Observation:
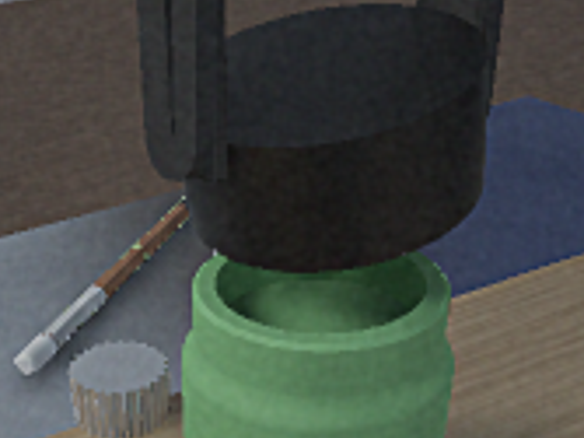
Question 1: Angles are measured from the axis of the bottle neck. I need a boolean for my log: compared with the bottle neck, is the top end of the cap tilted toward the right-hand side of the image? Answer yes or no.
no
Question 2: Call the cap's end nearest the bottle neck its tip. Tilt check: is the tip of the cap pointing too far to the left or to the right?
right
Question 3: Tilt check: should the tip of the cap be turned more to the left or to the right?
left
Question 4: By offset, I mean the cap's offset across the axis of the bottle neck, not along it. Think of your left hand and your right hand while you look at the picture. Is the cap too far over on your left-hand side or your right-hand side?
It's too far over on the right-hand side.
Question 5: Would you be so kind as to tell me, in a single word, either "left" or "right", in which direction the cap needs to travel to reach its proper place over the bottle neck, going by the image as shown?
left
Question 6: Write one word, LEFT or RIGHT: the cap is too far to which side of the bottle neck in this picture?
RIGHT
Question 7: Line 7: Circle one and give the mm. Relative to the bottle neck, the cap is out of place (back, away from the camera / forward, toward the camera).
Back, away from the camera, 7.1 mm
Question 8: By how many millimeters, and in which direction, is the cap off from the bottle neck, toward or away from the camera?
7.1 mm away from the camera
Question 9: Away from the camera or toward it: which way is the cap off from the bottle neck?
away
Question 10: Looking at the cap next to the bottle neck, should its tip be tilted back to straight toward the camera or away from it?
Its tip should be tilted back toward the camera.
